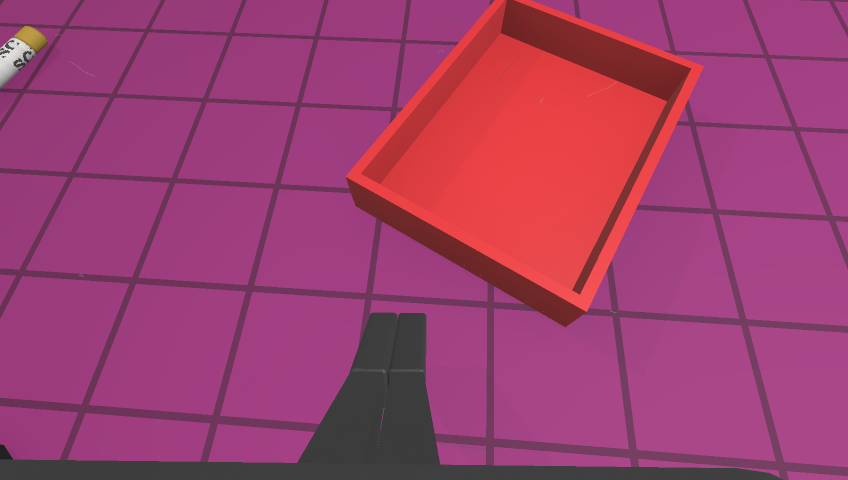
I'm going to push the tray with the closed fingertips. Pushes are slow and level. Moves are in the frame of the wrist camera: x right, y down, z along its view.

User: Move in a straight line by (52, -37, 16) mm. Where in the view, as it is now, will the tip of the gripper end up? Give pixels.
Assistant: (546, 215)

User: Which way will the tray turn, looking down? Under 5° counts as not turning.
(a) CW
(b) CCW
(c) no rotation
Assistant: b

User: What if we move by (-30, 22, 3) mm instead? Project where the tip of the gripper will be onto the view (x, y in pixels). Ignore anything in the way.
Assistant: (308, 393)
